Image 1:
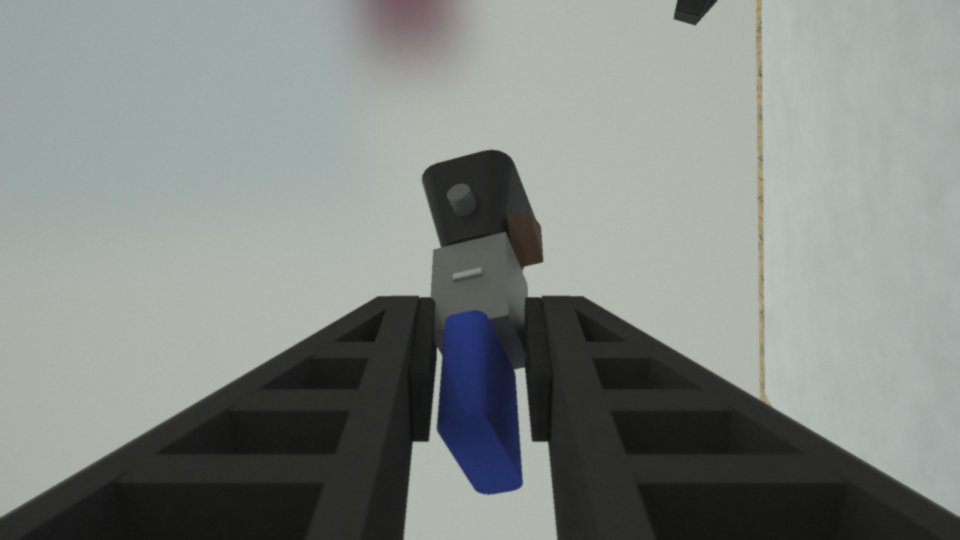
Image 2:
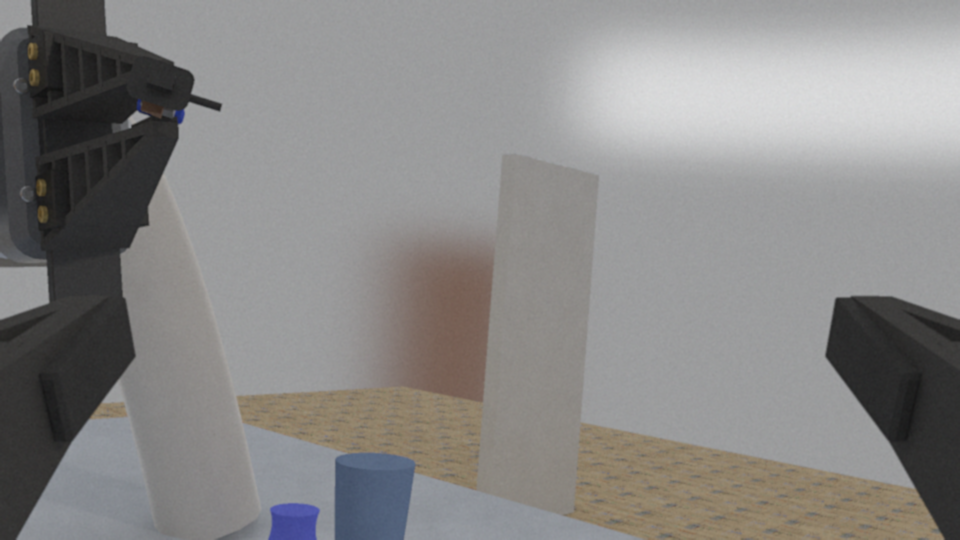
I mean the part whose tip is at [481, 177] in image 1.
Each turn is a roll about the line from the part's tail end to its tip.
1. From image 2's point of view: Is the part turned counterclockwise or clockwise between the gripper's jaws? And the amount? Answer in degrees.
Clockwise, 18.3°
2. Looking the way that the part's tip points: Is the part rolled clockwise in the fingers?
No
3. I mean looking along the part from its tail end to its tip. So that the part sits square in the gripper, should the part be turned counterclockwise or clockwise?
Clockwise
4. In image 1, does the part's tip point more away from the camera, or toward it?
Away
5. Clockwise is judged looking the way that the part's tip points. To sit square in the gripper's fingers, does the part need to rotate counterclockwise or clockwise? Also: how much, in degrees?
Clockwise, 18.3°
